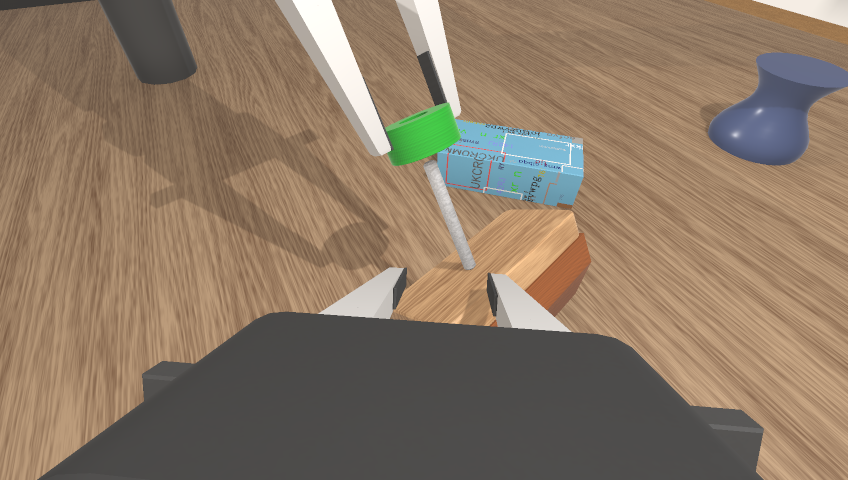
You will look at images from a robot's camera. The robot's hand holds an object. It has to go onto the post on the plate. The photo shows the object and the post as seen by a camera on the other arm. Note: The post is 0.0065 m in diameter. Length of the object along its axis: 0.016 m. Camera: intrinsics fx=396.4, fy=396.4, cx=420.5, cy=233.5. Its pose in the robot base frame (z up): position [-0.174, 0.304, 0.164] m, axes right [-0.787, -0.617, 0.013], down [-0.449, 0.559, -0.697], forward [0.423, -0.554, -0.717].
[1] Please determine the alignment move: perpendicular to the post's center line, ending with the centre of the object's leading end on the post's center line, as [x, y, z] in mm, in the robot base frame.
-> [0.2, 0.9, 0.0]
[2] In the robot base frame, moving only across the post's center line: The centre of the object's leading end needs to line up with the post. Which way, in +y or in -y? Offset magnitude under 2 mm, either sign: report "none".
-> none
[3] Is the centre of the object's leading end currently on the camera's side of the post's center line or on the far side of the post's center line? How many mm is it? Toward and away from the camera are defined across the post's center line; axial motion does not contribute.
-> Hard to tell from this view: somewhere between 3 mm to the camera's side and 8 mm to the far side. I'd look again from closer, or from another side.
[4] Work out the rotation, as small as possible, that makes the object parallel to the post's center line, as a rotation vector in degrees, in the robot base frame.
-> [0, 0, 0]
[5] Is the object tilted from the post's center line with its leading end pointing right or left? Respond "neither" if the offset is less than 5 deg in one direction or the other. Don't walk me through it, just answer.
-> neither
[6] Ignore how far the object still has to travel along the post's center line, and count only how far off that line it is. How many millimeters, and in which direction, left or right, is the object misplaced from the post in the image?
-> 1 mm, right
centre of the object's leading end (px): [426, 150]
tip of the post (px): [428, 161]
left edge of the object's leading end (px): [391, 164]
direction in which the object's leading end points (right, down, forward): [0.37, 0.86, 0.35]
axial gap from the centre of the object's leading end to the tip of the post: 5 mm
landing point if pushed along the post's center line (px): [430, 161]
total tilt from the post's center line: 0 deg
